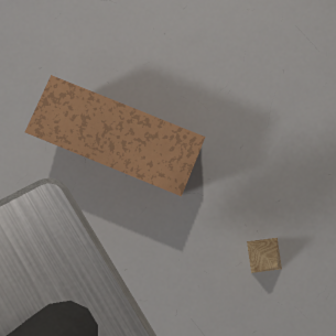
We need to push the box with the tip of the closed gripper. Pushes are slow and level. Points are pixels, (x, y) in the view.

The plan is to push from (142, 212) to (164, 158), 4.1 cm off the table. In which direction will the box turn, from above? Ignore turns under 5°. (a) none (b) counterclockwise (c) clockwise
b
